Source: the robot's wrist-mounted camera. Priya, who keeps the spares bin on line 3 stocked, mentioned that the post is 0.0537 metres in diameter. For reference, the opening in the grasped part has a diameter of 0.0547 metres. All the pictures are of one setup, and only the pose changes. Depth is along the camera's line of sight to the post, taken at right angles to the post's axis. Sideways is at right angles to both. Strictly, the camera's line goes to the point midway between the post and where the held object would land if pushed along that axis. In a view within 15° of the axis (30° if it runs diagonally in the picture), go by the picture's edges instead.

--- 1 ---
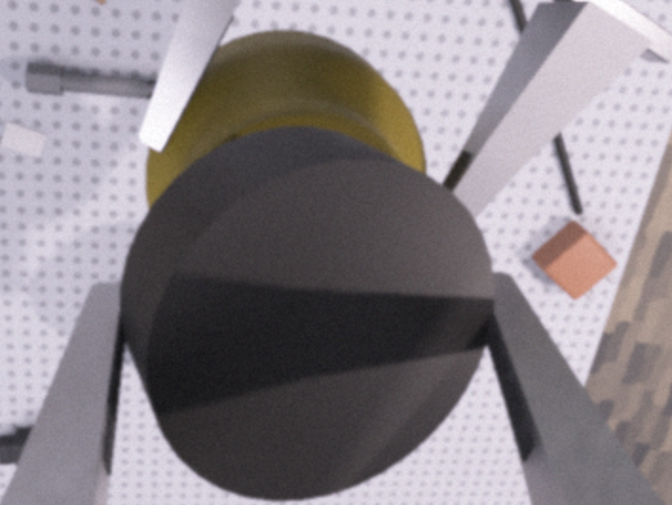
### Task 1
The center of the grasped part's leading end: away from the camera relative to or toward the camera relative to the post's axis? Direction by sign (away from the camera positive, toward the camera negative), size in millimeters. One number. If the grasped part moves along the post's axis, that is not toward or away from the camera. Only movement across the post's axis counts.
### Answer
-1
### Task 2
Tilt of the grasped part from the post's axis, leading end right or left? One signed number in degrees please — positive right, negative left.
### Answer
-18
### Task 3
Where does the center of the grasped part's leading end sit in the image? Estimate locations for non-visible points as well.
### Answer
[282, 286]
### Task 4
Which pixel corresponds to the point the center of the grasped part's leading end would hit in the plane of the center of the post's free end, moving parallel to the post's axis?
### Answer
[275, 236]
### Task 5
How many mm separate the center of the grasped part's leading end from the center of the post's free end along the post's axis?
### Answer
24 mm

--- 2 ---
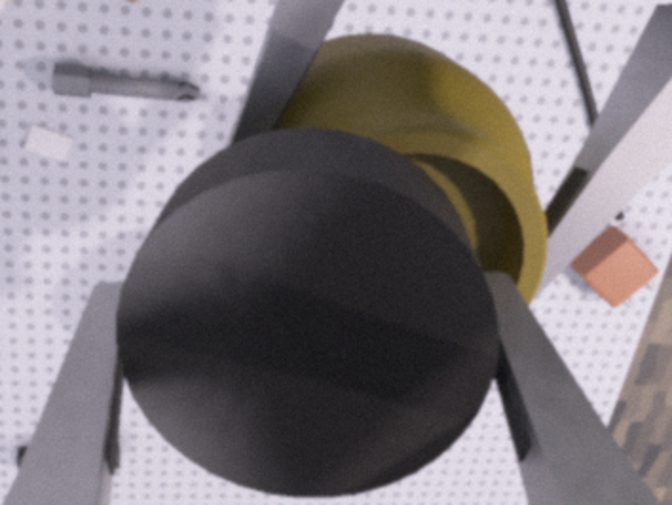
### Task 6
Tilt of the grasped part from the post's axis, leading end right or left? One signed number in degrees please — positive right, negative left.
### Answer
7
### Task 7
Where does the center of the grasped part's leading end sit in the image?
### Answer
[307, 285]
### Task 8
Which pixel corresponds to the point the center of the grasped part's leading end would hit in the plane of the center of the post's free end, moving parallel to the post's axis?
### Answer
[304, 271]
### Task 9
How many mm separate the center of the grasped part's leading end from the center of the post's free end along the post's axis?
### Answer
6 mm
